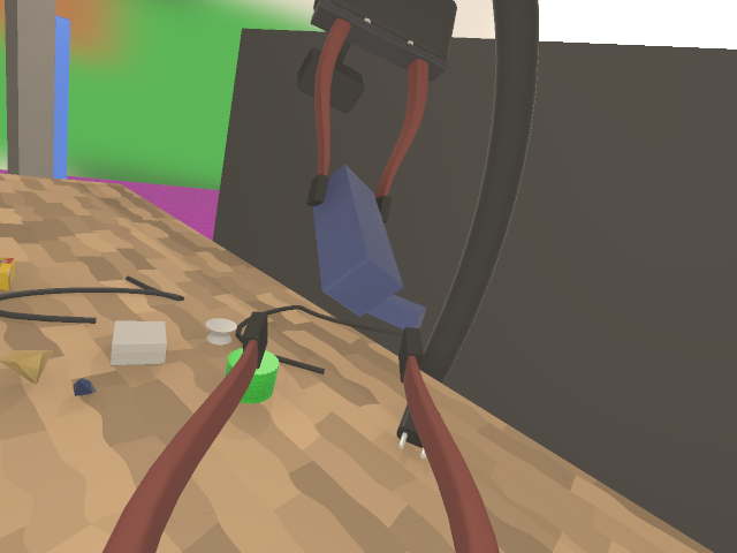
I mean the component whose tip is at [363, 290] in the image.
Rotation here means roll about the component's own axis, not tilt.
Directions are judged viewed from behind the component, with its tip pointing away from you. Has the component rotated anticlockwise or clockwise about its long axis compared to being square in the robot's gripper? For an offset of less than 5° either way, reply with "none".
anticlockwise
